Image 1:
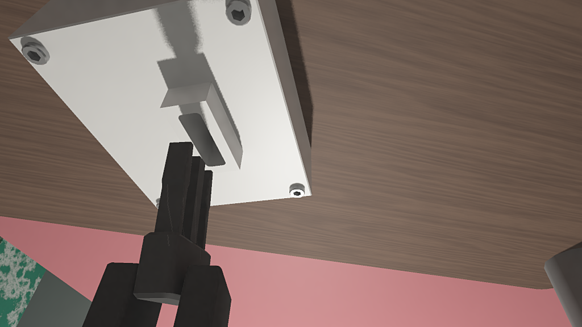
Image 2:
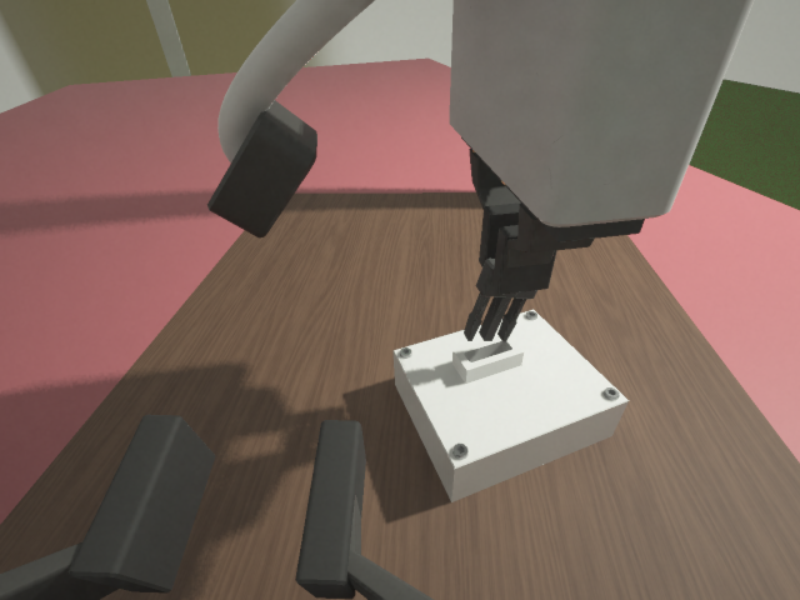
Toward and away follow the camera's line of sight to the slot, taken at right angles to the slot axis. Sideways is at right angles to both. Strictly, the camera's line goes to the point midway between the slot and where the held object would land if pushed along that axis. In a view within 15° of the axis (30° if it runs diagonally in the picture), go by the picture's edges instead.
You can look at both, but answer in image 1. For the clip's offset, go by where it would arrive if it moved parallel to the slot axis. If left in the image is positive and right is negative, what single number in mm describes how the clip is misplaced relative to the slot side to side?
+1.6 mm
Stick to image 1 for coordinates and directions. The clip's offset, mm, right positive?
-1.6 mm
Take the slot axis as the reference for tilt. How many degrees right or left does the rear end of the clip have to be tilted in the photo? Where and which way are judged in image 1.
7° left.
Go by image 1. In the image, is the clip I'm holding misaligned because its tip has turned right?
No
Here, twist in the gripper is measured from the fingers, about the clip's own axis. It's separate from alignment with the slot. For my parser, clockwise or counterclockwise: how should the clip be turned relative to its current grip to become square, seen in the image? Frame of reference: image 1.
clockwise
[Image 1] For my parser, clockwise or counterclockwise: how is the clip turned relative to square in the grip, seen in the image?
counterclockwise
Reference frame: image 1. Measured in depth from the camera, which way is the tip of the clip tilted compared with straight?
Toward the camera
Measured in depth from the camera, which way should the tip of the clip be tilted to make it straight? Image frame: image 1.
Away from the camera
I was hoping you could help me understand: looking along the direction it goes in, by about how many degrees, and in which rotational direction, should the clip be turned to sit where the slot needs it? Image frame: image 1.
7° counterclockwise
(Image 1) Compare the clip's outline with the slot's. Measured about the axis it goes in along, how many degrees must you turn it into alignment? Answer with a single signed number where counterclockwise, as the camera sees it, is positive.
+7 degrees
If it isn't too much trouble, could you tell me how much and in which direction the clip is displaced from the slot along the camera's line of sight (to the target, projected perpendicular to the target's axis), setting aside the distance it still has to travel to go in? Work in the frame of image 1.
2.5 mm toward the camera
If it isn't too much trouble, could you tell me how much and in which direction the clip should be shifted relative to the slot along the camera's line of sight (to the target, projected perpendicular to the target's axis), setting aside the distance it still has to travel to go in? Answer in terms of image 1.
2.5 mm away from the camera
